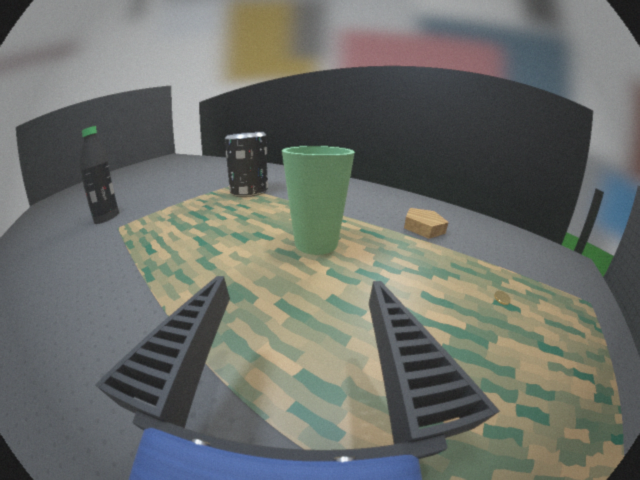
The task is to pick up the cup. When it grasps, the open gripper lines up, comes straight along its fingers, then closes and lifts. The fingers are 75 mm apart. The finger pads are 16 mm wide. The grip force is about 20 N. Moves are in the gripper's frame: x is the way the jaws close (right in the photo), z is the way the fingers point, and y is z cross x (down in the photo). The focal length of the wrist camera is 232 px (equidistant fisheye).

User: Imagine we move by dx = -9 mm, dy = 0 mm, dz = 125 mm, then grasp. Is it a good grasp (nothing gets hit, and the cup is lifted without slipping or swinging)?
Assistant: No.
